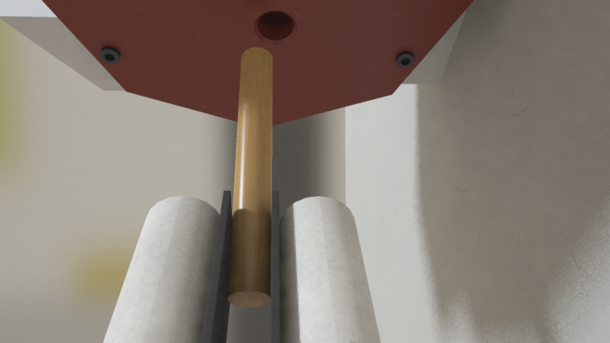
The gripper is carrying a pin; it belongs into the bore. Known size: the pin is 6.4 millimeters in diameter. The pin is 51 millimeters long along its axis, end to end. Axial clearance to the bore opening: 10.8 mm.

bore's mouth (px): [275, 28]
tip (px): [257, 59]
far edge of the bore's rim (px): [275, 42]
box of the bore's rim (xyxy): [257, 13, 293, 42]
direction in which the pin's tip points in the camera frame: [-0.03, -0.82, 0.57]
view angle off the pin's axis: 43°
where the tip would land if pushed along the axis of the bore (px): [257, 24]

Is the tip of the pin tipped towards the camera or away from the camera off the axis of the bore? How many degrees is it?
0°

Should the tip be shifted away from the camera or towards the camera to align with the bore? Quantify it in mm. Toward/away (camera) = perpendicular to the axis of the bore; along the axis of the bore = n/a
away, 1 mm

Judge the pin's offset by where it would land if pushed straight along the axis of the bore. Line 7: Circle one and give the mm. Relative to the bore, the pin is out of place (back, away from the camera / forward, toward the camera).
Forward, toward the camera, 1 mm
